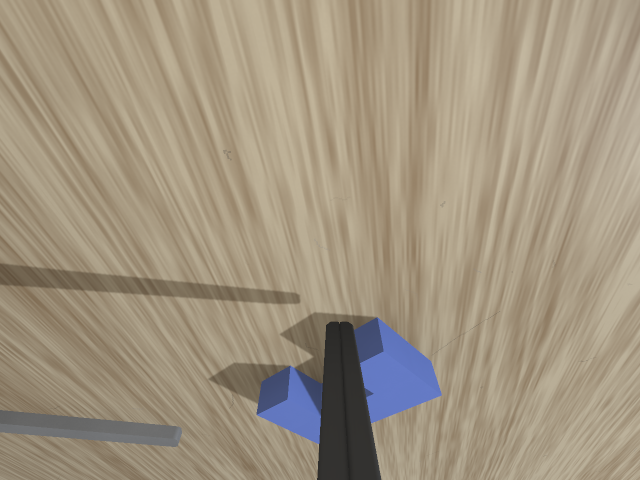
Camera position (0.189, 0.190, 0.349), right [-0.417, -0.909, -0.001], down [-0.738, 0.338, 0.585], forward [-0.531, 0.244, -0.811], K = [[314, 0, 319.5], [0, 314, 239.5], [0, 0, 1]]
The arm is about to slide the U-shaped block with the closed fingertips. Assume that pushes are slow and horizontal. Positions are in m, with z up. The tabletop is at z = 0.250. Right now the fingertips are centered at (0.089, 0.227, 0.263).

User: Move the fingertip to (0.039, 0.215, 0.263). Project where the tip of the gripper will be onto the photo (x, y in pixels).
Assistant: (399, 379)

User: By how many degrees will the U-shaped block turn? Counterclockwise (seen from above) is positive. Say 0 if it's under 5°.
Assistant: -31

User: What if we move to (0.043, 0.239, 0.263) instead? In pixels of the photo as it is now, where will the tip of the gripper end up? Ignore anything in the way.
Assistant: (352, 385)

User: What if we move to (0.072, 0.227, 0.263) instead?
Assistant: (353, 347)
